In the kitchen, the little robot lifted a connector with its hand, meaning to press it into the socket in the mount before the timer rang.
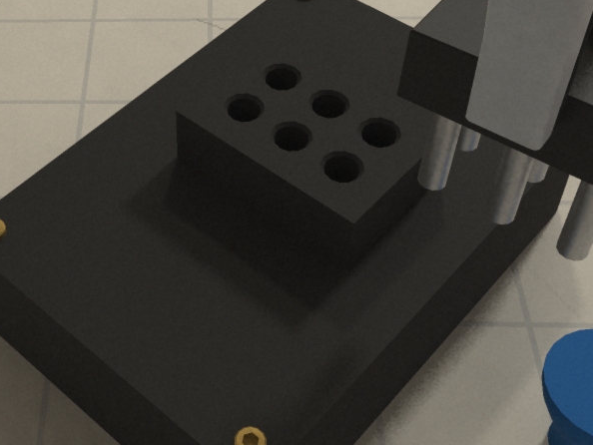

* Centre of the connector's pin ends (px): (515, 192)
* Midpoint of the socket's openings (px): (310, 119)
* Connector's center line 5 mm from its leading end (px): (522, 171)
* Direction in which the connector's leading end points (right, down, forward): [0.01, 0.76, 0.65]
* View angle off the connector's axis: 47°
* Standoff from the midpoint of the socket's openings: 0.013 m
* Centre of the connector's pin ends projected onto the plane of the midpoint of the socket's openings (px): (500, 241)
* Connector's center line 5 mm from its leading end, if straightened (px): (521, 172)
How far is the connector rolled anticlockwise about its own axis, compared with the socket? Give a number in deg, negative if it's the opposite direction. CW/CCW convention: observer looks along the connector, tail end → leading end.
5
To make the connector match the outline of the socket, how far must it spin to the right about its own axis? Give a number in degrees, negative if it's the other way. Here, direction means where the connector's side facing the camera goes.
-5
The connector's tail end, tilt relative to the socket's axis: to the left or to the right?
Right
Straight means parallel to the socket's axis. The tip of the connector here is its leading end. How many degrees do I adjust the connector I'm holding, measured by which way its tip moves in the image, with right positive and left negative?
2°
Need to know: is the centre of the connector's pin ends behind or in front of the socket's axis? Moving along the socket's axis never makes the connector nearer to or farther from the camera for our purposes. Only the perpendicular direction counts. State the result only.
In front
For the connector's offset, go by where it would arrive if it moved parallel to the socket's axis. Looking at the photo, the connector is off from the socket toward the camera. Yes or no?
Yes
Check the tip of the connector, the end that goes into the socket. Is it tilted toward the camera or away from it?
Toward the camera
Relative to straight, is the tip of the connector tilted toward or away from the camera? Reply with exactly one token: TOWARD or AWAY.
TOWARD
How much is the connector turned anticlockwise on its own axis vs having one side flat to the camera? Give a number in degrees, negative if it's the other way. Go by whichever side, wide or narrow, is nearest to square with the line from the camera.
-12
